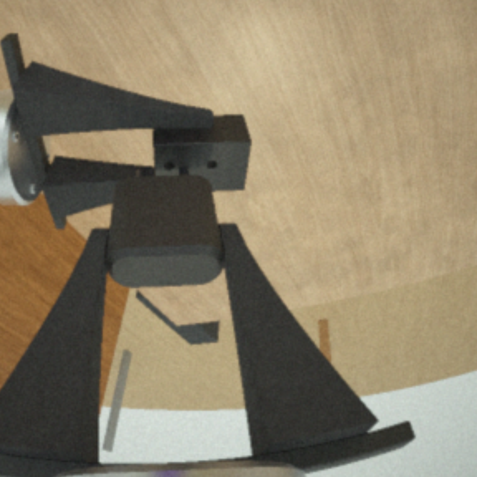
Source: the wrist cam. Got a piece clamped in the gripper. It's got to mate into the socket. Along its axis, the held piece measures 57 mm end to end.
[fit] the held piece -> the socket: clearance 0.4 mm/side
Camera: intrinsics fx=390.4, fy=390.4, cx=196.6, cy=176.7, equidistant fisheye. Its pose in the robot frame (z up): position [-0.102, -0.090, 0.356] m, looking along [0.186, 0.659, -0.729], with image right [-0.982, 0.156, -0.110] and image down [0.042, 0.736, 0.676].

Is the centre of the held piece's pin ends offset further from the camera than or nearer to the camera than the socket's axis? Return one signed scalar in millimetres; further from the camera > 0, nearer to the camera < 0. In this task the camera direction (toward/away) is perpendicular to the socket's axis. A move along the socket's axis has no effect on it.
1.5
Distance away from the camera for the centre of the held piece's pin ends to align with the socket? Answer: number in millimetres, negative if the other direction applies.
-1.5
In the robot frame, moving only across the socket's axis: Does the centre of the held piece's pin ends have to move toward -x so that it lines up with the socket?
Yes
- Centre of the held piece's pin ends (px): (162, 170)
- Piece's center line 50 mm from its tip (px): (164, 256)
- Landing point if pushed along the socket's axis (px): (162, 170)
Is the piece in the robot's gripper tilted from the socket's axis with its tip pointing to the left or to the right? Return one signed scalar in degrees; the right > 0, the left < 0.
0
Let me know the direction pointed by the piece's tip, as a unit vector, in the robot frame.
[0.20, 0.04, -0.98]
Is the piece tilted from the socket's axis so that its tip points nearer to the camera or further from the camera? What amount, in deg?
Further, 5 degrees
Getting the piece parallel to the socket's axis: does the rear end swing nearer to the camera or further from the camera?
Further
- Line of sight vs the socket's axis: 42 degrees
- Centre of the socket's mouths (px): (190, 165)
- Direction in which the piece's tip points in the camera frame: [-0.08, -0.62, 0.78]
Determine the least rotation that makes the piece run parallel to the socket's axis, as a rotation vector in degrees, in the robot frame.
[-4, 1, -1]
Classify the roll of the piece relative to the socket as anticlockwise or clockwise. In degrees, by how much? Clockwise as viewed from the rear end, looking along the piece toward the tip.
0 degrees
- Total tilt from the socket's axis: 5 degrees
